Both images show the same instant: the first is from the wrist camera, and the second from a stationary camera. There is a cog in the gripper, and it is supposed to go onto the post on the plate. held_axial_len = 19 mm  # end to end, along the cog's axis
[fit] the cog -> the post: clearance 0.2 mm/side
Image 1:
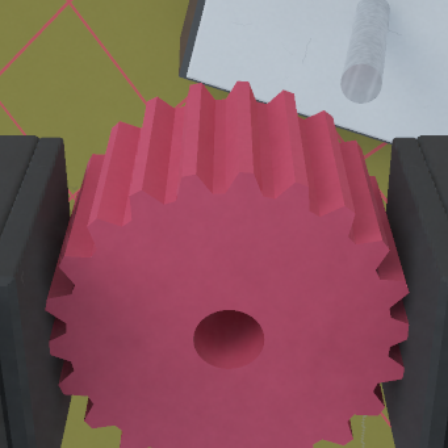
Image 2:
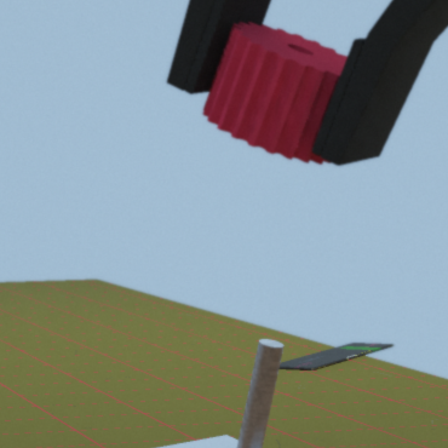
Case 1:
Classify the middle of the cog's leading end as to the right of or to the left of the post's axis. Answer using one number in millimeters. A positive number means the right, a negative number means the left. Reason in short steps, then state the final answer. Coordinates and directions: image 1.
Leading end at (228, 228), post at (361, 83)
Gap along the axis ≈ 42.7 mm
Pushed straight on, it lands at (282, 78)
Its miss has a component of 77.9 px to the left
Scale that way ≈ 7.7 px/mm
Offset = 77.9 / 7.7 = 10.1 mm
So: -10.1
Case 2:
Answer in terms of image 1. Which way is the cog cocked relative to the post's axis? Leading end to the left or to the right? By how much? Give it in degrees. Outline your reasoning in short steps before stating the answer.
Leading end at (228, 228)
10 mm back along its center line: (228, 281)
If it were straight, that would be at (209, 280)
The difference has a component of 18.5 px to the right
At about 11.42 px/mm, that's 18.5 / 11.42 = 1.6 mm
Its back end leans asin(1.6 / 10) = 9° that way, so its leading end points to the left
So: left, 9°
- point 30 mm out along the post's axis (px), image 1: (345, 181)
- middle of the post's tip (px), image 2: (271, 343)
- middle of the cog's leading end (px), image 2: (268, 134)
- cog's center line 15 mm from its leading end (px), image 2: (293, 68)
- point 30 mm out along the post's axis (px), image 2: (300, 206)
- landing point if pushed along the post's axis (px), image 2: (228, 329)
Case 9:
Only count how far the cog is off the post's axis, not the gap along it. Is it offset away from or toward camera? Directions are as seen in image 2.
Away
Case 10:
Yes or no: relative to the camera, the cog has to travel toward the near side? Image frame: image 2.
Yes
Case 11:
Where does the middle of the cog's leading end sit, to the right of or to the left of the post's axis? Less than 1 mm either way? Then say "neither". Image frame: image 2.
left
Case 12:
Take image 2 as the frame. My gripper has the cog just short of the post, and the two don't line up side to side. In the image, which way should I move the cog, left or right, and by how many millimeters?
Right, 9.4 mm
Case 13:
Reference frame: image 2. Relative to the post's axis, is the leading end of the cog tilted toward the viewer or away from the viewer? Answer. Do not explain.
away
